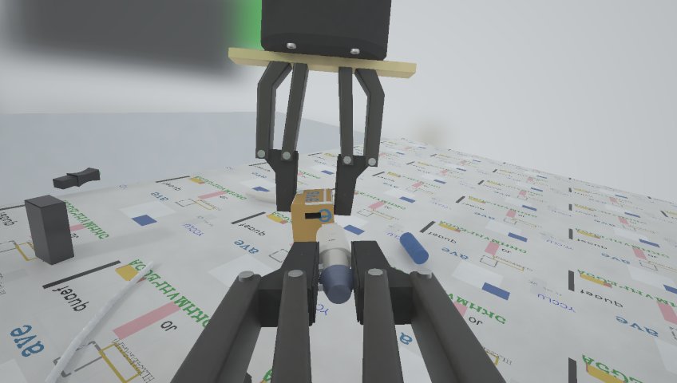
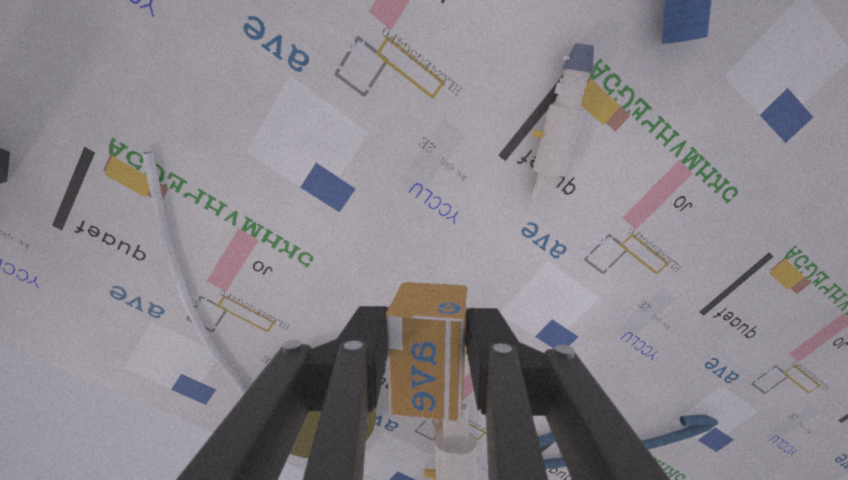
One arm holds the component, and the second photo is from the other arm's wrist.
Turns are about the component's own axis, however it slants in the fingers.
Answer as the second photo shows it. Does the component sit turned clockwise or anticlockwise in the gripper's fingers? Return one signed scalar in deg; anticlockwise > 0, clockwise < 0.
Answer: -6.4
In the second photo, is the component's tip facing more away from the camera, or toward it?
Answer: Toward
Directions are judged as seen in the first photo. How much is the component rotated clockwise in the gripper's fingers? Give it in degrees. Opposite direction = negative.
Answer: -6.4
